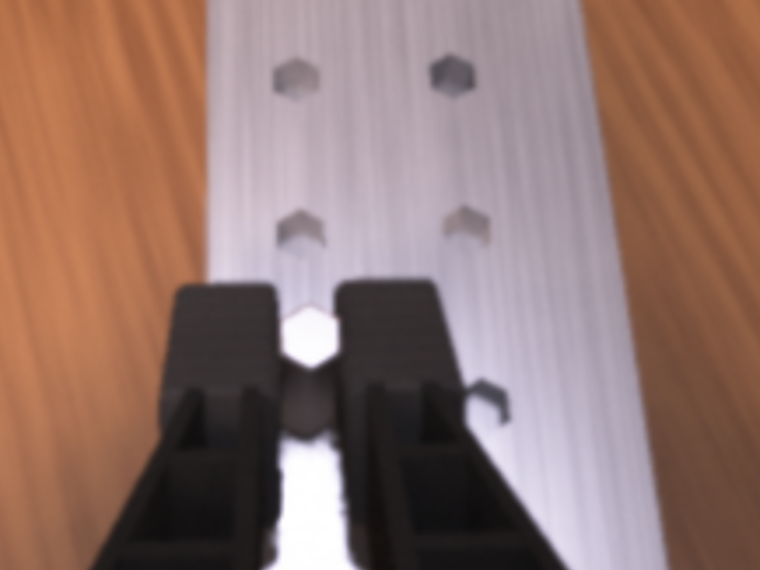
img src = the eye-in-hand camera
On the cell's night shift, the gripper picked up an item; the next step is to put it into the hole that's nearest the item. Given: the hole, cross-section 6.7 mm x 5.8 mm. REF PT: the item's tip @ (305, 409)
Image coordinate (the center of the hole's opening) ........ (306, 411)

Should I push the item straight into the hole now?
Yes. It's lined up and straight, so guide it straight in.

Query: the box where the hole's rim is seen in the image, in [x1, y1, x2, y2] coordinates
[280, 383, 332, 439]

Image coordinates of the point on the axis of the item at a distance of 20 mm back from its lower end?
(308, 365)

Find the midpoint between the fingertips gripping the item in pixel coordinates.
(306, 342)

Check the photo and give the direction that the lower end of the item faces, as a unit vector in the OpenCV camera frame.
[-0.01, 0.47, 0.88]

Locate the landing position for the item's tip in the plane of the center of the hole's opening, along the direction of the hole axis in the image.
(305, 412)
